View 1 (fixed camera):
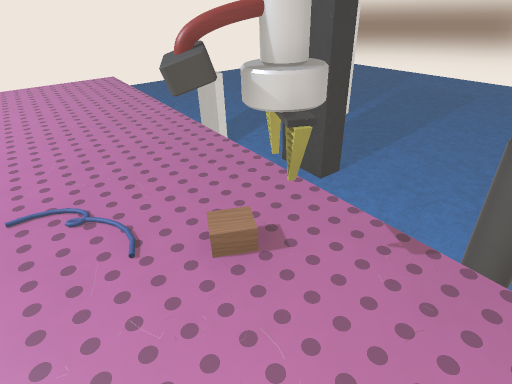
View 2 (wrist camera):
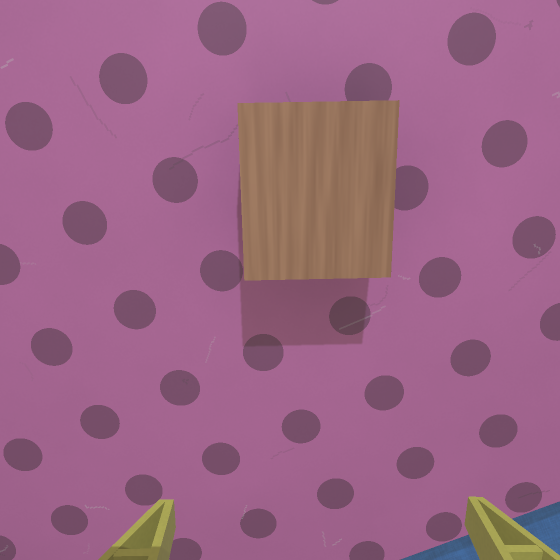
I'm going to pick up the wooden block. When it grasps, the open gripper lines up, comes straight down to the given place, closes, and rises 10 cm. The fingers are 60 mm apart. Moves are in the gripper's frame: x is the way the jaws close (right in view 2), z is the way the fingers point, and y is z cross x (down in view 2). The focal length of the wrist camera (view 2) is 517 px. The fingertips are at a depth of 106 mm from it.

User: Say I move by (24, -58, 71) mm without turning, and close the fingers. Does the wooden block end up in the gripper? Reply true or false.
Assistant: false

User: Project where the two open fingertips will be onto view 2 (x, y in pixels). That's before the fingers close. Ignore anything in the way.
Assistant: (284, 184) and (480, 185)

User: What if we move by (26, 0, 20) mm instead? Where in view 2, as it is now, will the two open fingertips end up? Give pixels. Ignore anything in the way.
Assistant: (297, 451) and (542, 450)

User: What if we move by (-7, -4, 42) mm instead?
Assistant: (175, 393) and (389, 392)
